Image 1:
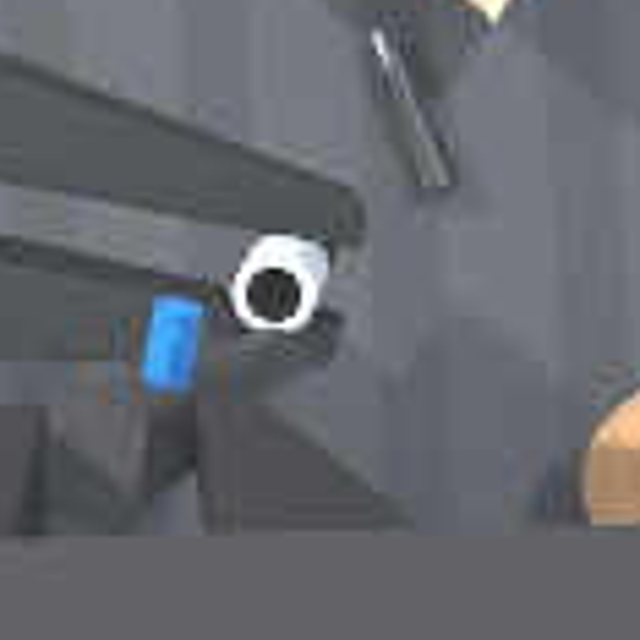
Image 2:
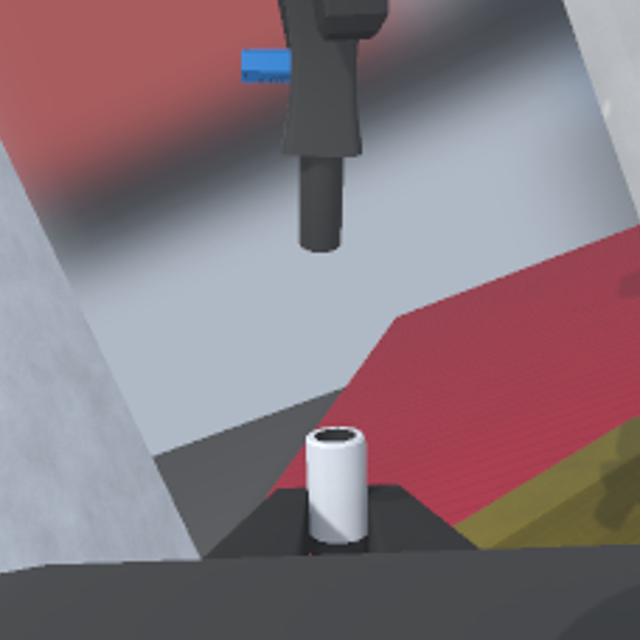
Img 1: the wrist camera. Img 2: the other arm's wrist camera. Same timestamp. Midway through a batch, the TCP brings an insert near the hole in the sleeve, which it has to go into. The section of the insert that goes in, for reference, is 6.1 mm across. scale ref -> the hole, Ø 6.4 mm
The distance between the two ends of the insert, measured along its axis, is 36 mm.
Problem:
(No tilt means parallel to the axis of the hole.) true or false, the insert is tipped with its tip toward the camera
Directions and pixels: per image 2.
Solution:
false
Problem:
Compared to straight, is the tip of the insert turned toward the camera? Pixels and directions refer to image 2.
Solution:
No
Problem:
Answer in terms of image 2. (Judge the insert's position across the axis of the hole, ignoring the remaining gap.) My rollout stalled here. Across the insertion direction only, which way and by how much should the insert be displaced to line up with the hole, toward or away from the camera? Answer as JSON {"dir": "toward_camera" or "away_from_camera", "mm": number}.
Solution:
{"dir": "toward_camera", "mm": 3}
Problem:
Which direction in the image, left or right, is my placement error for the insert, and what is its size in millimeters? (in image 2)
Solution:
Left, 1 mm
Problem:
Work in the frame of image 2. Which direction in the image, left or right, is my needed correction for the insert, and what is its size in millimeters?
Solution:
Right, 1 mm
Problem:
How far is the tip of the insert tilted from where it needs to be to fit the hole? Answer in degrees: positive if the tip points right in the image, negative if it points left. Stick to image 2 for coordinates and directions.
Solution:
-3°
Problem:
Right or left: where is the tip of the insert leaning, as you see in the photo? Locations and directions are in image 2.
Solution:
left
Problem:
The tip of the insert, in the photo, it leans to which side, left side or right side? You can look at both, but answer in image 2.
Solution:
left
